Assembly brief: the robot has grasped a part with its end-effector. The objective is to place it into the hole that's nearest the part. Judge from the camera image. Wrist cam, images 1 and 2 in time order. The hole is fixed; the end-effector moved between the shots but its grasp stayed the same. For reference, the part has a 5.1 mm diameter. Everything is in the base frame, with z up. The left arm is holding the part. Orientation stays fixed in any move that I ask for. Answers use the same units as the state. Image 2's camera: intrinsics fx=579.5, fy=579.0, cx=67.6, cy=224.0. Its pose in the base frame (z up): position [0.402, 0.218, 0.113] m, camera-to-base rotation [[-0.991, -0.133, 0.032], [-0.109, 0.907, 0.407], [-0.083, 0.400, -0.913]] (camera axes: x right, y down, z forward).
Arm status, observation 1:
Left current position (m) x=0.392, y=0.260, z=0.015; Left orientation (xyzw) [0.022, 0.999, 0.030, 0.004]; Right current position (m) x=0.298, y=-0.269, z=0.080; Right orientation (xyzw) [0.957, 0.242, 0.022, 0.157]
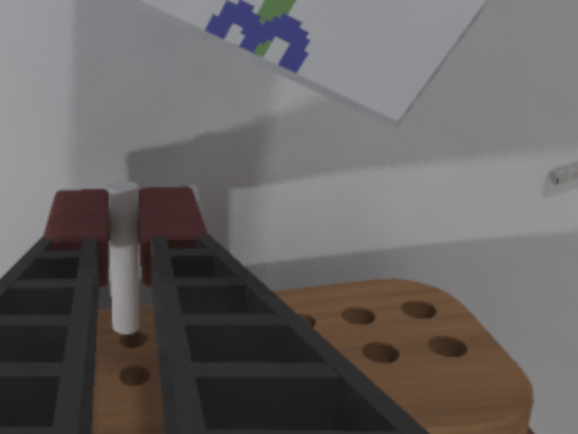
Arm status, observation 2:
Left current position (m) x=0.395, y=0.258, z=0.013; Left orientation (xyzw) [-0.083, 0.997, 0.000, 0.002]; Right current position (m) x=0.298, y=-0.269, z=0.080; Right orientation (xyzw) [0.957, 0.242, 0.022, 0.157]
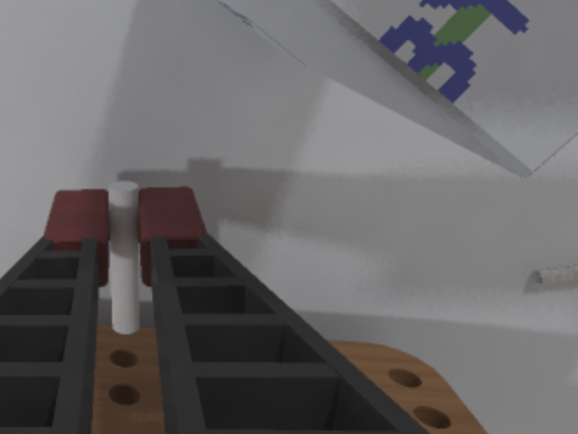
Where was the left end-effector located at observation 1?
x=0.392, y=0.260, z=0.015
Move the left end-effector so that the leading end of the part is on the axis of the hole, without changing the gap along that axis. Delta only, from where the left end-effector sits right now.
x=0.000, y=0.000, z=0.003
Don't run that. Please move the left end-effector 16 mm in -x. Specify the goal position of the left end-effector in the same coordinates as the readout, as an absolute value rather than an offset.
x=0.379, y=0.258, z=0.013
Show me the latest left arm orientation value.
[-0.083, 0.997, 0.000, 0.002]
